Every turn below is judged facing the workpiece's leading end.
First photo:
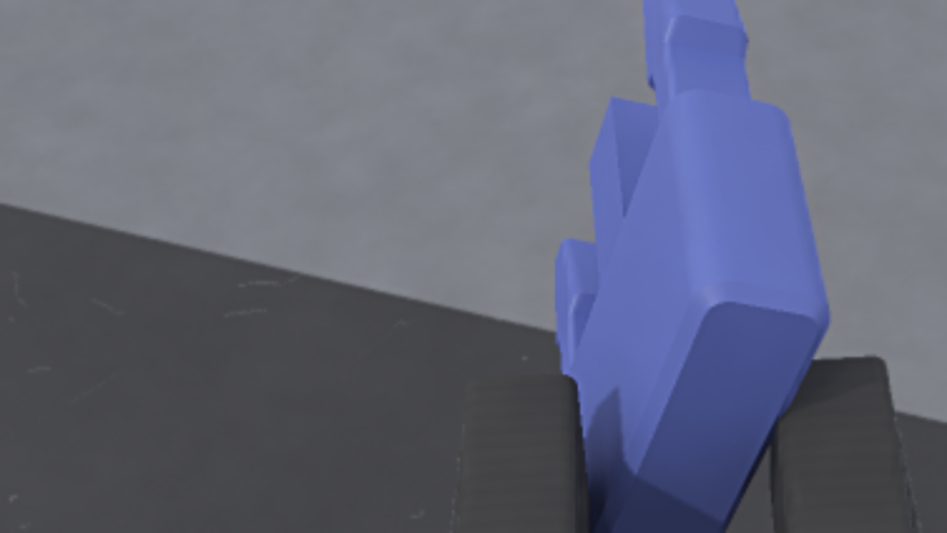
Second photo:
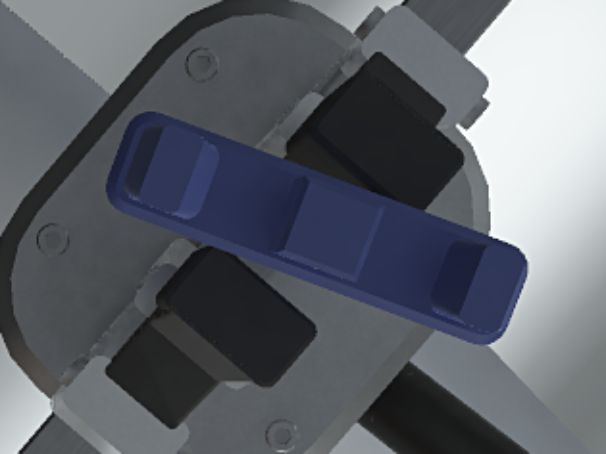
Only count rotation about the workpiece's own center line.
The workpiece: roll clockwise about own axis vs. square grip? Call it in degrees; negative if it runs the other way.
-19.9
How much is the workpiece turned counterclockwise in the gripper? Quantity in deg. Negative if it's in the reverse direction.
19.9
